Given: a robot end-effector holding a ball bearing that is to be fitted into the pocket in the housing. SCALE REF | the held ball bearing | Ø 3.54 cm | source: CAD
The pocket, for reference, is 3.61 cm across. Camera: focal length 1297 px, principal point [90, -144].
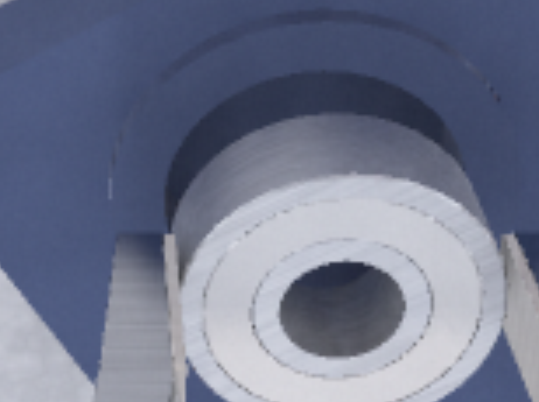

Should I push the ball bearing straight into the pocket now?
Yes. It's lined up and straight, so slide it straight in.
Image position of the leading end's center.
[325, 242]
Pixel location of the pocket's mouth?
[314, 198]
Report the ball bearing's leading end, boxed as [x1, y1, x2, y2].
[171, 114, 481, 358]
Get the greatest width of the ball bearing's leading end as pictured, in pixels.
312
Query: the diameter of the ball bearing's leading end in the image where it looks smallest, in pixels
243
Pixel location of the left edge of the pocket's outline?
[168, 229]
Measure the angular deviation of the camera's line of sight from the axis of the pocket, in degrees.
40
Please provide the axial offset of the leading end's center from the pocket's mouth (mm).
7.8
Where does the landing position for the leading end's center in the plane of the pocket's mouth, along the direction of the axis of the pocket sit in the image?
[314, 198]
